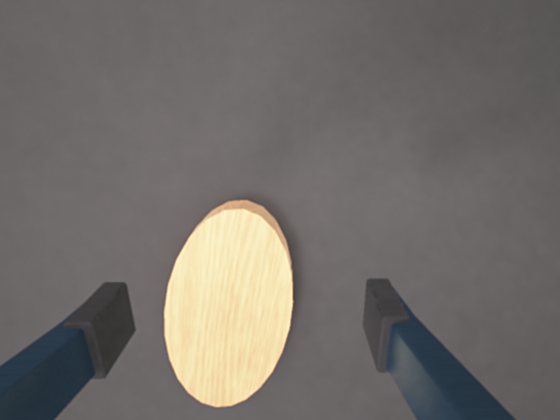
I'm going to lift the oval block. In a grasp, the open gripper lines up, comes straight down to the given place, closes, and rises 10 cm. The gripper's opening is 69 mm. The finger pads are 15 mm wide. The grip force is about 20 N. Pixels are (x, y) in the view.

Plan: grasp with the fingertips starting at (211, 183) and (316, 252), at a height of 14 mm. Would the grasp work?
No
